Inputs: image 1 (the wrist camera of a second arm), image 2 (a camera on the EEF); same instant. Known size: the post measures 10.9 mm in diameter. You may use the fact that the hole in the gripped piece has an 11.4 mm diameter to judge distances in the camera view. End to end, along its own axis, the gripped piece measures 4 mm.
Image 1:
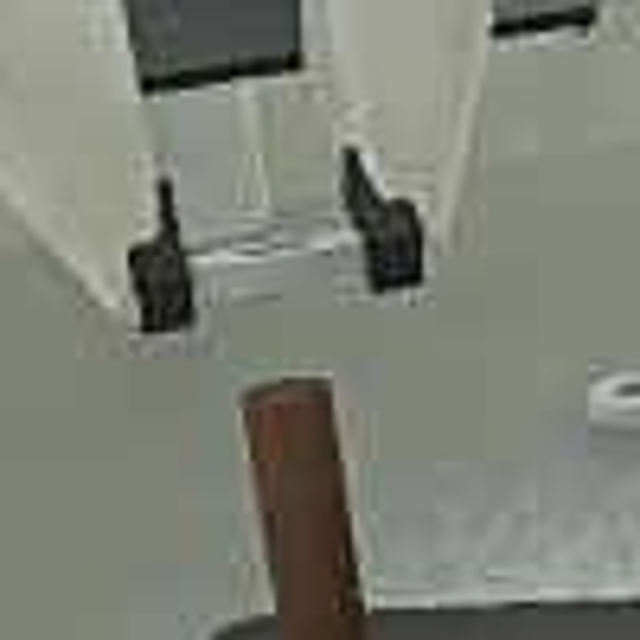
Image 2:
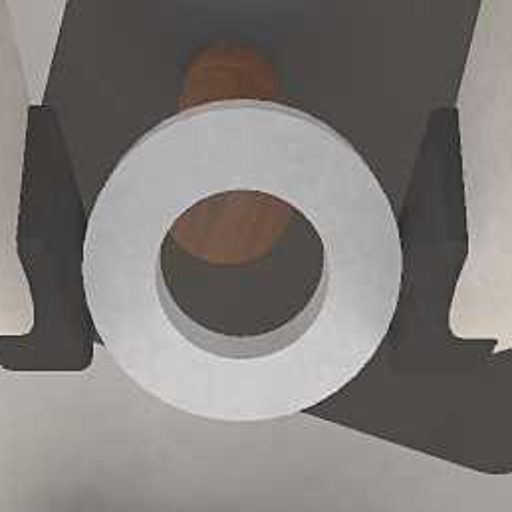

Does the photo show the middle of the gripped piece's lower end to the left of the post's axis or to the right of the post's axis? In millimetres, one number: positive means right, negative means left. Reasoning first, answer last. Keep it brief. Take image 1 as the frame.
Leading end at [279, 283], post at [285, 391]
Gap along the axis ≈ 13.0 mm
Pushed straight on, it lands at [296, 389]
Its miss has a component of 11.1 px right
Scale that way ≈ 8.39 px/mm
Offset = 11.1 / 8.39 = 1.3 mm
=> 1.3
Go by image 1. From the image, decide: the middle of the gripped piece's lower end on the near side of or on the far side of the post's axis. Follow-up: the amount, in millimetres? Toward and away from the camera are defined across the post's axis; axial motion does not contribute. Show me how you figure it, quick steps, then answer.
Image 1: leading end at [279, 283], post at [285, 391]
Image 2: leading end at [242, 259], post at [225, 200]
Let g be the gap along the axis, d the offset away from image 1's camera, and s the offset to the right in image 1
s ≈ 1.3 mm
In image 1 it looks 12.6 mm out along the axis: 0.96 g + 0.27 d = 12.6
In image 2 it looks 3.9 mm out along the axis: 0.31 g - 0.95 d + 0.03 s = 3.9
Solving: g = 13.1 mm, d = 0.2 mm
=> 0.2 mm to the far side
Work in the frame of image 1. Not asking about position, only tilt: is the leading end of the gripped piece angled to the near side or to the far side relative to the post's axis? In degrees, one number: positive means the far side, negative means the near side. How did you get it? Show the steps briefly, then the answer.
If it were straight, the gripped piece would be seen about 78° from end-on
It's seen about 83° from end-on
Its rear end leans 83 - 78 = 5° to the far side, so its leading end points to the near side
=> -5
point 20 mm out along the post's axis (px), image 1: [259, 227]
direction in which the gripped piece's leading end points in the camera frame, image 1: [0.15, 0.98, 0.13]
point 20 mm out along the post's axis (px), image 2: [220, 300]
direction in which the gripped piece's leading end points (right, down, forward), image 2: [0.00, -0.50, 0.87]
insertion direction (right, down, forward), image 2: [0.00, -0.57, 0.82]
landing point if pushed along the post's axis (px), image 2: [242, 199]
